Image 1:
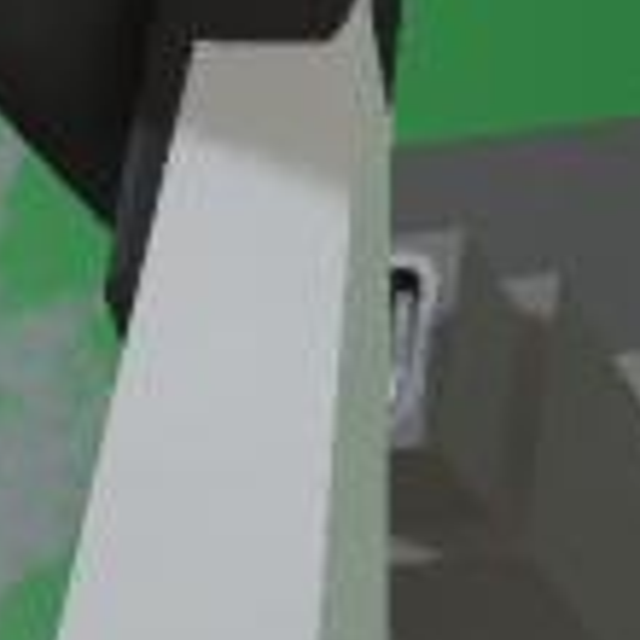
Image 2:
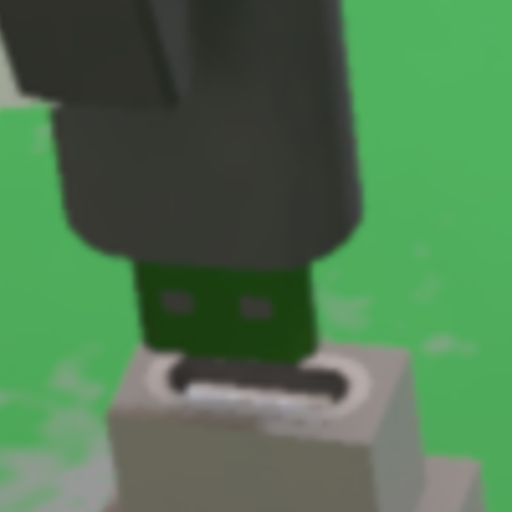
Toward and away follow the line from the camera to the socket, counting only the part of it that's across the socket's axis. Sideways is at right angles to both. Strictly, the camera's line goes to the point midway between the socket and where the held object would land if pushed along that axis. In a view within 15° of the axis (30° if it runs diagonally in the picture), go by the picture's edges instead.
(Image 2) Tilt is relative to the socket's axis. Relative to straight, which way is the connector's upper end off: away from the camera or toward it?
Its upper end is off away from the camera.
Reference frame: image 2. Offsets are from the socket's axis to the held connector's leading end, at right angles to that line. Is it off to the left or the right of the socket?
left
